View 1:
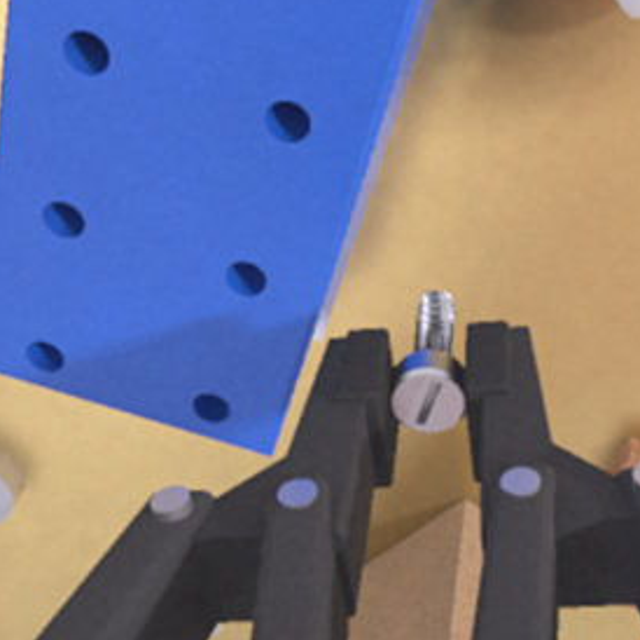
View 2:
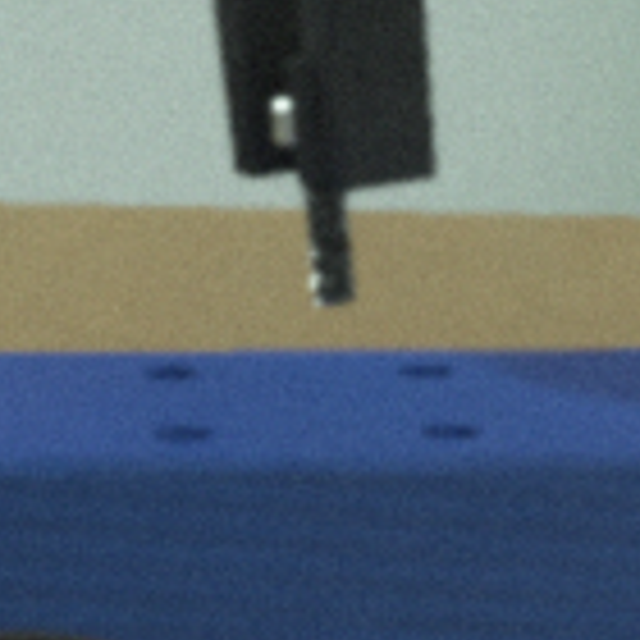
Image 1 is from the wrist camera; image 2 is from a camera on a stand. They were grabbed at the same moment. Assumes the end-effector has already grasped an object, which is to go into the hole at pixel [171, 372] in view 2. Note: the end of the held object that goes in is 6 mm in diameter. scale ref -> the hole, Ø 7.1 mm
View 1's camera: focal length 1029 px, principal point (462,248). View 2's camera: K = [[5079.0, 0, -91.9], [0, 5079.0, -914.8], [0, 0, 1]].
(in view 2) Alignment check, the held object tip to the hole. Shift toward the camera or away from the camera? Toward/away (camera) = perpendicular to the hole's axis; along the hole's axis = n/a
Toward
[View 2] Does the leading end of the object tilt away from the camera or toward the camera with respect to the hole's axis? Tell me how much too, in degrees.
Toward, 2.1°
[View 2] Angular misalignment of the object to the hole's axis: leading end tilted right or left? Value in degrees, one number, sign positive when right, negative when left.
5.1
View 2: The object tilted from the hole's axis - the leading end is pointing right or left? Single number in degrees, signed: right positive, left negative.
5.1
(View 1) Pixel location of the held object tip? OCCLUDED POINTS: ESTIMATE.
(436,304)
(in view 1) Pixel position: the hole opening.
(287,121)
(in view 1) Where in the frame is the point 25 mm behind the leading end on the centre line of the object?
(428,398)
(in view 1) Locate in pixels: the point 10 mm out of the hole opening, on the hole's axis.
(271,153)
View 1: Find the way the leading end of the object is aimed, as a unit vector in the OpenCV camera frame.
[0.02, -0.49, 0.87]
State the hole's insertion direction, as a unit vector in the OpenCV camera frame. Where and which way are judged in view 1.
[0.09, -0.54, 0.84]
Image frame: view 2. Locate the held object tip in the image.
(335,302)
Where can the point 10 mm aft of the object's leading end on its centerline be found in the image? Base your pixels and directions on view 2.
(327,223)
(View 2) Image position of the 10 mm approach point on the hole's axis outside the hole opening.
(170,290)
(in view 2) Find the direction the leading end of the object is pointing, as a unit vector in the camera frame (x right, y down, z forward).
[0.09, 0.99, -0.07]
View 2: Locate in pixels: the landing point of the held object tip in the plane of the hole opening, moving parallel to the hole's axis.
(335,316)
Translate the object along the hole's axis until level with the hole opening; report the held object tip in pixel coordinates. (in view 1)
(437,298)
